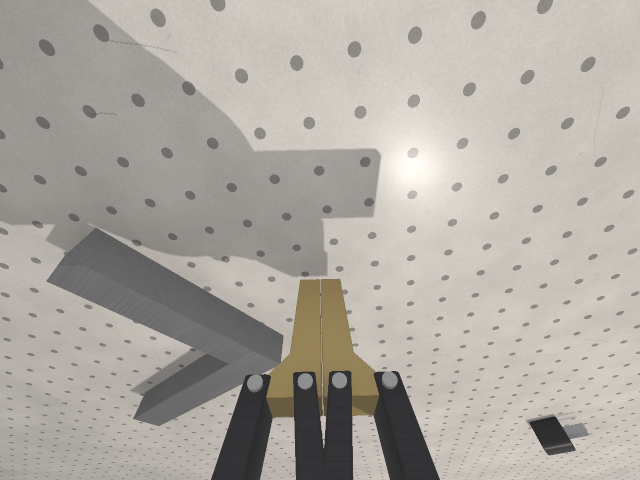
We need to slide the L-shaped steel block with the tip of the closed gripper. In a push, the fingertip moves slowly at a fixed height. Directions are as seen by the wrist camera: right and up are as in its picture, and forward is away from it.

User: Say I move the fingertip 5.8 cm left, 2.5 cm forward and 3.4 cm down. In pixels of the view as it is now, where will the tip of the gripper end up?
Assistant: [214, 344]

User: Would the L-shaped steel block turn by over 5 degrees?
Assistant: No.
